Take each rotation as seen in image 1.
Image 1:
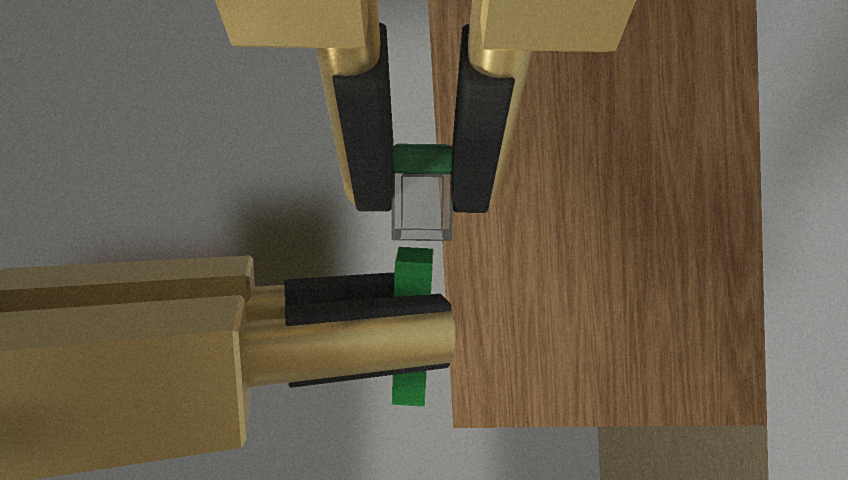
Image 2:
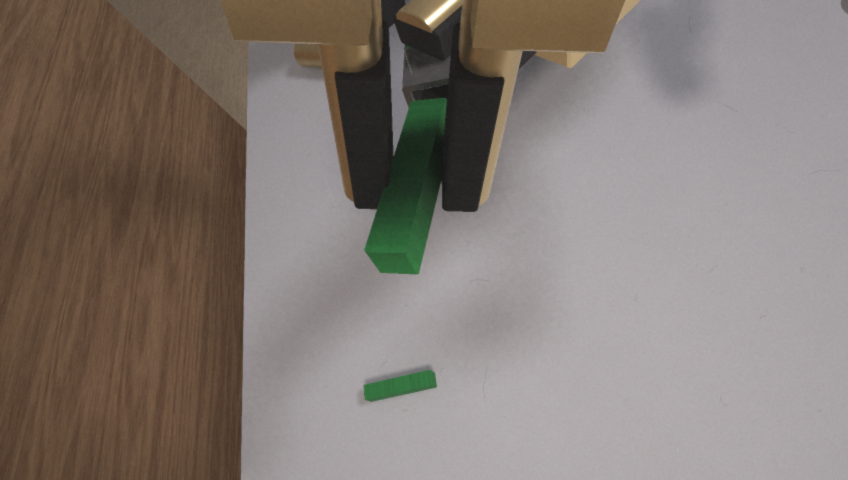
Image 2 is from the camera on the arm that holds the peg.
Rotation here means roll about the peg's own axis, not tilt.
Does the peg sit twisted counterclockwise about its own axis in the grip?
no
